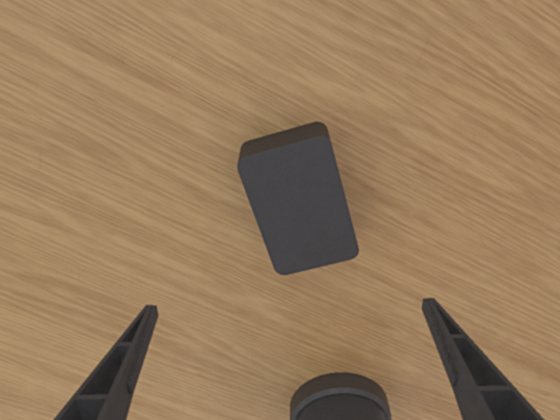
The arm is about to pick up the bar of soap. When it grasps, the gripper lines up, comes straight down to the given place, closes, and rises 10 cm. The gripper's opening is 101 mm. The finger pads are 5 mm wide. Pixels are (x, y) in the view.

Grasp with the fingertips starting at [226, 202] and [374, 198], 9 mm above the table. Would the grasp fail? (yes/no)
no
